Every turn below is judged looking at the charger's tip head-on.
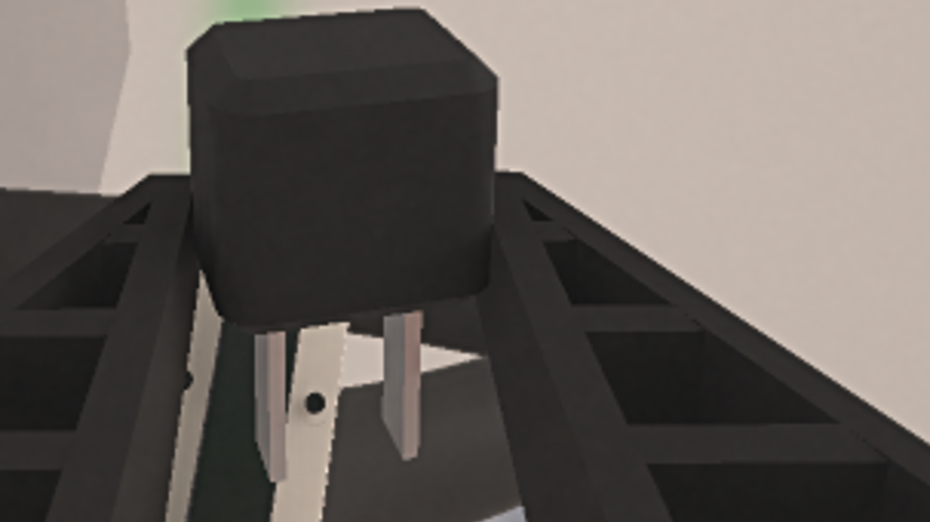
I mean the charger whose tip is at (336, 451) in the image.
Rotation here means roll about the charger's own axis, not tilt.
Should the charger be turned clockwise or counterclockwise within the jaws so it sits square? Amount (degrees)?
counterclockwise, 14 degrees

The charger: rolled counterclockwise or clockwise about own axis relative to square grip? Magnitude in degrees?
clockwise, 14 degrees
